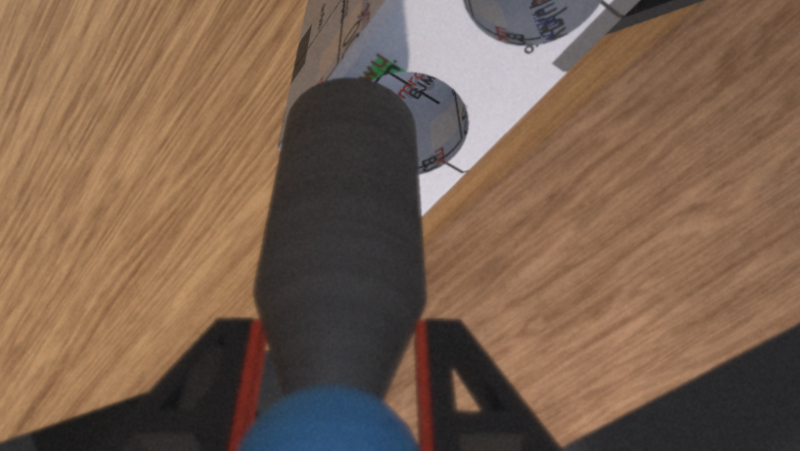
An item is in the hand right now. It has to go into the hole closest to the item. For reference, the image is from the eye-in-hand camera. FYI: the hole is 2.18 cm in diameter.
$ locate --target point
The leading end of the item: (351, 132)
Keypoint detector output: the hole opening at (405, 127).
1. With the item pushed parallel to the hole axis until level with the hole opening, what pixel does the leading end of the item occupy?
(352, 108)

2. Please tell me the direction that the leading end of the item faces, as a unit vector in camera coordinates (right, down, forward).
[-0.01, -0.67, 0.74]

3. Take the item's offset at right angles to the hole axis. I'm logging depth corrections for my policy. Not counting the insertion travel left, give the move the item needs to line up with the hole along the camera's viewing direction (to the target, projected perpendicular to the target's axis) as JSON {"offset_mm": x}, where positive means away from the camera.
{"offset_mm": 3.7}

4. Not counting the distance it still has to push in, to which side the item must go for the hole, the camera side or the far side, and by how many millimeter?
To the far side, 3.7 mm.

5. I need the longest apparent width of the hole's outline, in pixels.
126 px

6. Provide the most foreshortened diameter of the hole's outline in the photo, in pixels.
104 px

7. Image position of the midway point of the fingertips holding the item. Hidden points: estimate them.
(340, 330)

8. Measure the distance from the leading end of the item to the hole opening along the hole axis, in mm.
6.8 mm

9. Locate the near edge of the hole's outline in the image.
(407, 71)

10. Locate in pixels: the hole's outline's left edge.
(342, 126)

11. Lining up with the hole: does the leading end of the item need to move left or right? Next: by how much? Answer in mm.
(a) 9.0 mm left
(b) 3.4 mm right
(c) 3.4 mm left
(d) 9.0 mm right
d

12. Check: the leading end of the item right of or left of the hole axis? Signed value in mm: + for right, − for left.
-9.0
